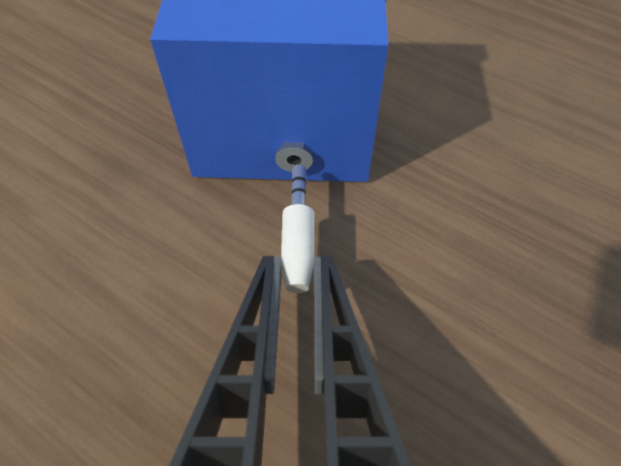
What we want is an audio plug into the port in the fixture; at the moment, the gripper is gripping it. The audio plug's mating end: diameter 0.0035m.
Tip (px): [299, 167]
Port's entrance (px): [294, 160]
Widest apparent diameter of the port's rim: 15 px
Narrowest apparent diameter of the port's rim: 10 px
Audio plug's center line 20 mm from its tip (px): [298, 234]
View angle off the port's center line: 49.9 degrees
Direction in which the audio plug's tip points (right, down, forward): [0.00, -0.86, 0.51]
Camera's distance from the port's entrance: 13.8 cm
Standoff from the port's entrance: 2.6 mm
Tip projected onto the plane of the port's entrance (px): [299, 159]
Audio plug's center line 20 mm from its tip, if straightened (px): [295, 233]

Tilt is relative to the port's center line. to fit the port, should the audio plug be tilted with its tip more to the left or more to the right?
right

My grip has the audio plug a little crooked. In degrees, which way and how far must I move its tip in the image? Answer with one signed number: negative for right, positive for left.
-2.1°

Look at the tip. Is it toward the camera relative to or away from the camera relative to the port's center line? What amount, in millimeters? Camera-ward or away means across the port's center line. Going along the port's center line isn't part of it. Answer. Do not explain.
0.3 mm toward

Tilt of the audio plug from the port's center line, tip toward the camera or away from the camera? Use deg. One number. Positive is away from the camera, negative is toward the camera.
-1.4

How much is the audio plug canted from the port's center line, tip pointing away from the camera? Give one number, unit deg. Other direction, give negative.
-1.4
